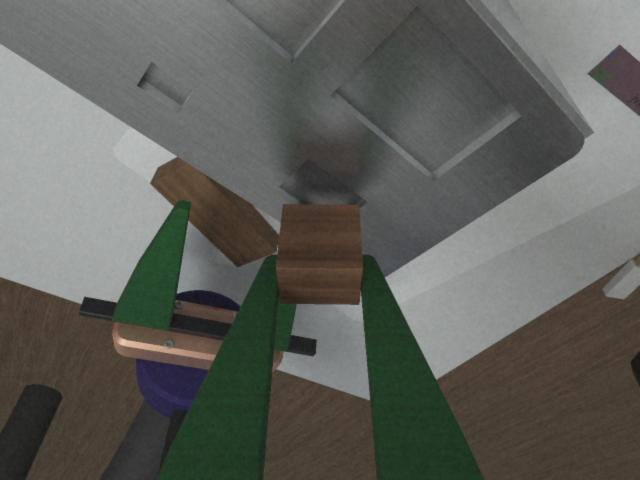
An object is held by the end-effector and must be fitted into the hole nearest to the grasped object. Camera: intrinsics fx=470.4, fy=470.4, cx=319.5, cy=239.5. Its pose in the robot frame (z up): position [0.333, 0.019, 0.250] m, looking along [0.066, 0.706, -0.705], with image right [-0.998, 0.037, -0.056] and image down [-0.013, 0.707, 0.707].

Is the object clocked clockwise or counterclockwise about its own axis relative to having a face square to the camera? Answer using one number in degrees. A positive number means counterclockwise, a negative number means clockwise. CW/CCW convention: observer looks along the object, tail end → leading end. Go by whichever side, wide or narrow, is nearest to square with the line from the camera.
1

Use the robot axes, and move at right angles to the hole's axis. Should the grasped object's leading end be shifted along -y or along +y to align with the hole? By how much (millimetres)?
4 mm -y

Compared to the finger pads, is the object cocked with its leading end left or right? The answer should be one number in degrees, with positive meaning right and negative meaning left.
1

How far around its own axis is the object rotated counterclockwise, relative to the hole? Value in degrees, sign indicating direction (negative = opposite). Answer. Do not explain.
41

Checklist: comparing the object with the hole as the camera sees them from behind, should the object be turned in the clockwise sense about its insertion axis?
Yes

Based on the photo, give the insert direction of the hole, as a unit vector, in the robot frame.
[0.00, 0.00, -1.00]

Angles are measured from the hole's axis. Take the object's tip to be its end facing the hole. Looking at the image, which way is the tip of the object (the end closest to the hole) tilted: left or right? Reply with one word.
left

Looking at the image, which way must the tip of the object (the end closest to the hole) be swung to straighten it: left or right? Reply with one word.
right

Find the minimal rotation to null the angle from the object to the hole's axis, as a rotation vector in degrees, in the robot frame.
[2, 2, 0]

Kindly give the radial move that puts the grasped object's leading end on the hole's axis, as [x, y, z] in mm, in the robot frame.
[0.5, -4.1, 0.0]

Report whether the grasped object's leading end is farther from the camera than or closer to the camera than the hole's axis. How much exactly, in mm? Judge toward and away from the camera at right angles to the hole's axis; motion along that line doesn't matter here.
4 mm farther

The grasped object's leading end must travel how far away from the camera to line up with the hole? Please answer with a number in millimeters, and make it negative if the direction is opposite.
-4

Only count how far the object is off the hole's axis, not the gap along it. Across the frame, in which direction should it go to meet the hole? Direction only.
left

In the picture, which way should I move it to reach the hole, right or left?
left

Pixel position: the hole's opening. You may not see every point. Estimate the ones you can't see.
[320, 197]

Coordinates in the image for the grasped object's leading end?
[321, 223]

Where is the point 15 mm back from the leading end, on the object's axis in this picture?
[320, 258]

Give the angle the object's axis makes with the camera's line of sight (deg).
45

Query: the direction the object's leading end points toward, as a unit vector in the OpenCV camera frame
[0.02, -0.73, 0.69]

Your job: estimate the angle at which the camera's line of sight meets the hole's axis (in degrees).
40

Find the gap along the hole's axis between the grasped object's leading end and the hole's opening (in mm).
8

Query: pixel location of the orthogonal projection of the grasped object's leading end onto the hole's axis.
[319, 213]

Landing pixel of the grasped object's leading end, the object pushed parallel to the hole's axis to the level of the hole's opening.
[322, 206]

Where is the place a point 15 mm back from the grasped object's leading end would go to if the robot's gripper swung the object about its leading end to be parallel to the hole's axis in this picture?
[318, 257]
